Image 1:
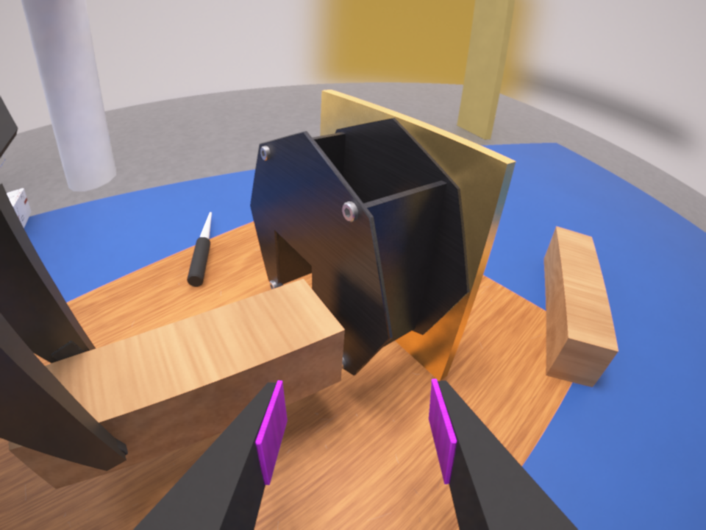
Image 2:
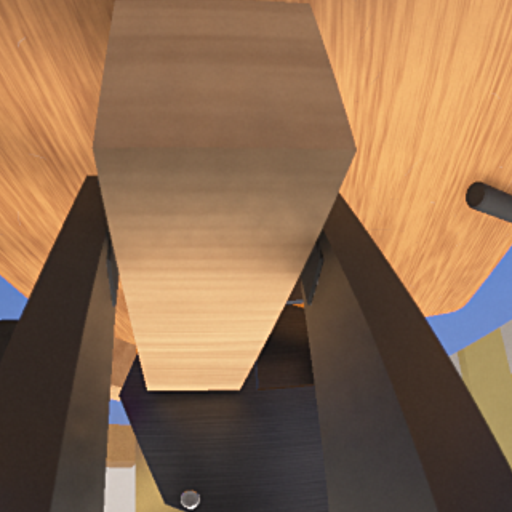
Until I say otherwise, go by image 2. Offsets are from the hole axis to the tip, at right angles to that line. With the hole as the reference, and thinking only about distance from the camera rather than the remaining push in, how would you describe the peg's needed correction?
Further from the camera
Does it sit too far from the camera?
No.
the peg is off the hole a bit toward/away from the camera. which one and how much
toward, 12.2 mm
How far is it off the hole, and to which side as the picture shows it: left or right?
40.0 mm to the left
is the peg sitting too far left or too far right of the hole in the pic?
too far left
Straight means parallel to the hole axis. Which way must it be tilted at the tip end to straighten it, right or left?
right
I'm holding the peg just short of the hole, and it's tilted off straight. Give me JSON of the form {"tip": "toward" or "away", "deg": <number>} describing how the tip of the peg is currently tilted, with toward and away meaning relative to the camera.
{"tip": "toward", "deg": 2}
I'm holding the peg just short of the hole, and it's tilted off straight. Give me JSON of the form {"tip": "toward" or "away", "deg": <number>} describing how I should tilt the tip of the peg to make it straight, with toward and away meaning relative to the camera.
{"tip": "away", "deg": 2}
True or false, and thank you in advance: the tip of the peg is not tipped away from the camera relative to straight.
True
